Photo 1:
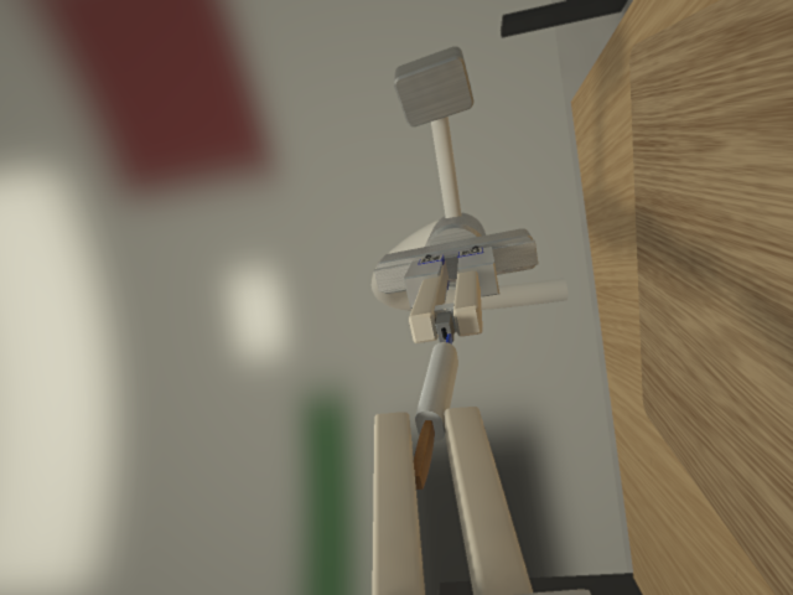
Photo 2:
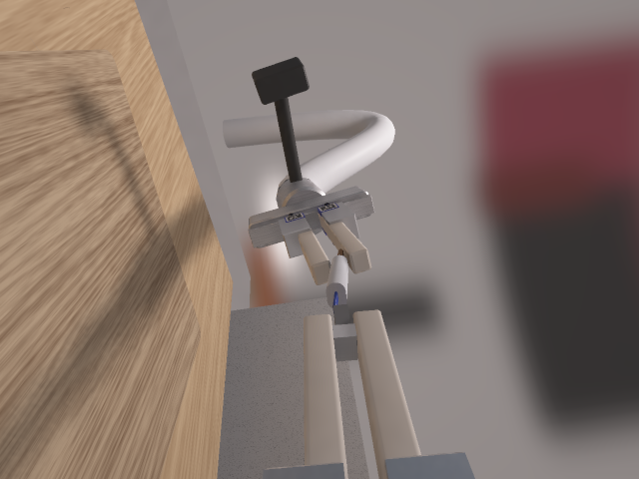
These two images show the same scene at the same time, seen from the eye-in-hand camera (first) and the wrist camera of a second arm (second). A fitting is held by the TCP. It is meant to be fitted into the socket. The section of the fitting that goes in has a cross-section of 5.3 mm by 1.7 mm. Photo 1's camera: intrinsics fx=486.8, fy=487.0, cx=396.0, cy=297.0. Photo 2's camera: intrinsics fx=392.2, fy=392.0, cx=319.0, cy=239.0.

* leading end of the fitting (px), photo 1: (450, 337)
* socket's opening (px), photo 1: (444, 333)
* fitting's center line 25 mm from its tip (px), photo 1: (442, 371)
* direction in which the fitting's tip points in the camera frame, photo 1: [0.22, -0.48, 0.85]
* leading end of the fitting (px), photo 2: (334, 310)
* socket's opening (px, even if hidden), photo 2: (340, 312)
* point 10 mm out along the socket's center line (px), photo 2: (339, 300)
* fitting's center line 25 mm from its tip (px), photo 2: (337, 288)
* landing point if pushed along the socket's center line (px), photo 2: (335, 315)
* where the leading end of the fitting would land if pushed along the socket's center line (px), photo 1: (450, 334)
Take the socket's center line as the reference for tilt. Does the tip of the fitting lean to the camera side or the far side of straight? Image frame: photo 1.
It leans to the camera side, by 12°.
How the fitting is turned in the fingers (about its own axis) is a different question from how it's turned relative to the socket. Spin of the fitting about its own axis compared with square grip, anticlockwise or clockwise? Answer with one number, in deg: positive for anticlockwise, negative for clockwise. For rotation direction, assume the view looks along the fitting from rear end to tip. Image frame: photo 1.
7
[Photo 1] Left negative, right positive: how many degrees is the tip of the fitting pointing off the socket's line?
3°
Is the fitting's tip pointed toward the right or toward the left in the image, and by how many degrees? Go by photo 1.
Toward the right, 3°
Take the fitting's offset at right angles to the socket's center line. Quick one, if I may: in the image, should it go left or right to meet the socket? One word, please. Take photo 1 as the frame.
left
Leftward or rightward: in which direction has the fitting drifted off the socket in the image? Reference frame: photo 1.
Rightward
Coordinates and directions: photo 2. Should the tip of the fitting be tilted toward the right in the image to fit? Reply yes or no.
yes
